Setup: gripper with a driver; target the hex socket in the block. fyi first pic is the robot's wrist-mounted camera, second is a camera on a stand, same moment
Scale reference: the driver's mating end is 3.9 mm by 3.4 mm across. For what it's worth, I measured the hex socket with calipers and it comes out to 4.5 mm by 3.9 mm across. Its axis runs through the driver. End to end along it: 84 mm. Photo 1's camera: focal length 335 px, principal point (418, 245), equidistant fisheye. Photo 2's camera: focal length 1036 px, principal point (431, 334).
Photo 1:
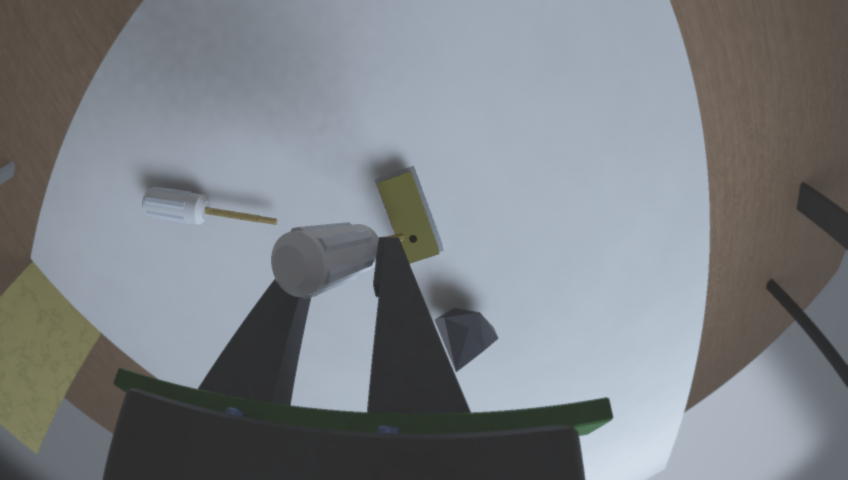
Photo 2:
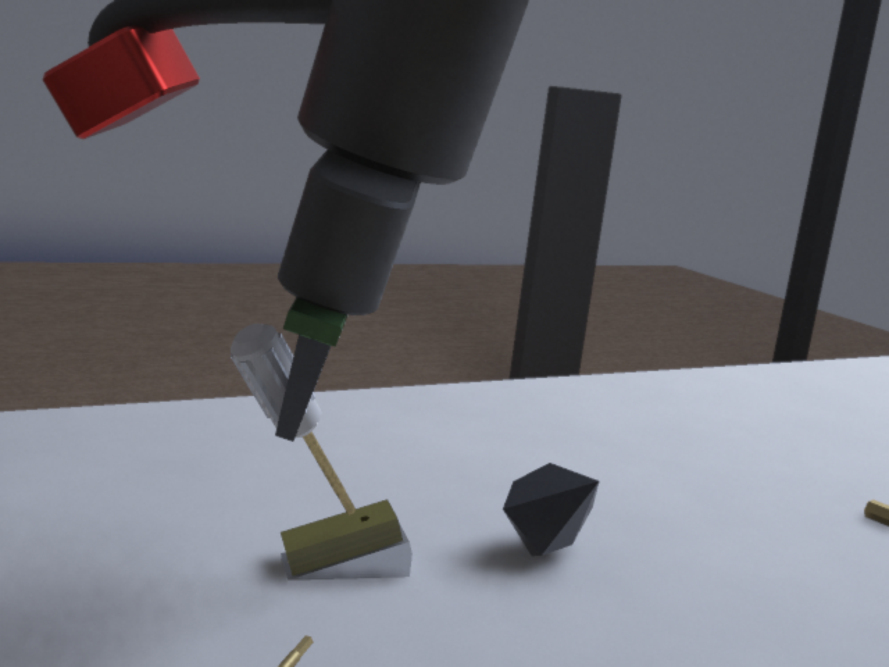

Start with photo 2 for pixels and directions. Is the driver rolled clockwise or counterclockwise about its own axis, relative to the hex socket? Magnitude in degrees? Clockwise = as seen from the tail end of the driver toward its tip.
Unclear from this view: probably between 40° clockwise and 10° clockwise. I'd look again from closer, or from another side.
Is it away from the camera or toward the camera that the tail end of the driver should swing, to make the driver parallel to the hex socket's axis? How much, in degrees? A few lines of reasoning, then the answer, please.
If it were straight, the driver would be seen about 63° from end-on
It's seen about 52° from end-on
Its tail end leans 63 - 52 = 11° toward the camera, so its tip points away from the camera
So: away, 11°
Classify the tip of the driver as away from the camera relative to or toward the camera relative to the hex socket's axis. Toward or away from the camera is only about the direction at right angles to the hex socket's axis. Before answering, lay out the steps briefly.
Photo 2: tip at (351, 511), hex socket at (364, 518)
Photo 1: tip at (401, 237), hex socket at (413, 238)
Let g be the gap along the axis, d the offset away from photo 2's camera, and s the offset to the right in photo 2
s ≈ -3.8 mm
In photo 2 it looks 3.8 mm out along the axis: 0.88 g + 0.47 d = 3.8
In photo 1 it looks -5.5 mm across the axis (right is positive): 0.92 d + 0.39 s = -5.5
Solving: g = 6.7 mm, d = -4.4 mm
So: toward
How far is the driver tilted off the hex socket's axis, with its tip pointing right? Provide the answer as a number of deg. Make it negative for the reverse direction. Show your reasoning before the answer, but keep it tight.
Tip at (351, 511)
50 mm back along its center line: (293, 410)
If it were straight, that would be at (320, 387)
The difference has a component of 31.4 px left
At about 2.9 px/mm, that's 31.4 / 2.9 = 10.8 mm
Its tail end leans asin(10.8 / 50) = 12° that way, so its tip points right
So: 12
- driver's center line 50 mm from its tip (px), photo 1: (352, 249)
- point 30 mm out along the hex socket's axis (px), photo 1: (410, 258)
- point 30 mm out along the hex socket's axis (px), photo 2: (346, 447)
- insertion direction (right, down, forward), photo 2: [0.19, 0.93, 0.32]
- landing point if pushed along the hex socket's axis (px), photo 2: (355, 526)
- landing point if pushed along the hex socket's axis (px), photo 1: (402, 233)
